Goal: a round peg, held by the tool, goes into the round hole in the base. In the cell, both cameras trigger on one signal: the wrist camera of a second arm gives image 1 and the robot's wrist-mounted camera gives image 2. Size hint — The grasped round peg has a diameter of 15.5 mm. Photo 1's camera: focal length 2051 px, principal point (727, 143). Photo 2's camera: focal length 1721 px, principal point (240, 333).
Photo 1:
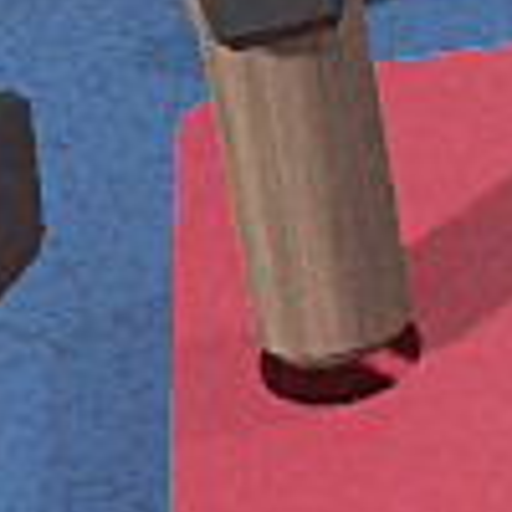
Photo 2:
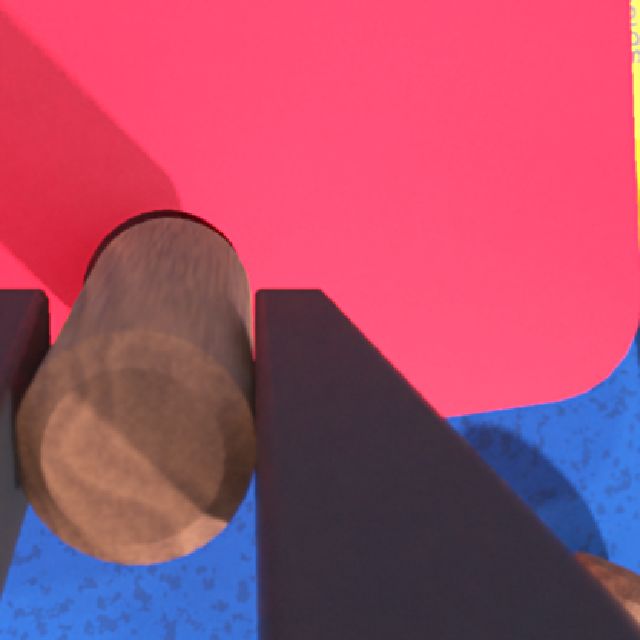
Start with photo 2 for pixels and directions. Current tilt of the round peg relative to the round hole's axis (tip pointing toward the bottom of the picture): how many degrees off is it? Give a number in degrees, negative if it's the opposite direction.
-1

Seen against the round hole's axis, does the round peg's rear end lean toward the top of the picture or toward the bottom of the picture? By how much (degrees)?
down, 1°

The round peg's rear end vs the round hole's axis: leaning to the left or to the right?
left

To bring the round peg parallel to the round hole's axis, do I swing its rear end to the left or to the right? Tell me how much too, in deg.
right, 15°
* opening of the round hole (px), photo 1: (340, 353)
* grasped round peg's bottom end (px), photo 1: (338, 341)
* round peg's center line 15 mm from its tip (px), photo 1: (313, 199)
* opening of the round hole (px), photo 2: (165, 293)
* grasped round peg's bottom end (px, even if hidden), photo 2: (170, 295)
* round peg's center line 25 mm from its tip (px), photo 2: (158, 348)
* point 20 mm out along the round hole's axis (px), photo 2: (216, 327)
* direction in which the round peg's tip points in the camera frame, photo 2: [0.00, -0.19, 0.98]
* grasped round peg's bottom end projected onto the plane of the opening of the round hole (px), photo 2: (166, 293)
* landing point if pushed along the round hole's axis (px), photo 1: (340, 354)
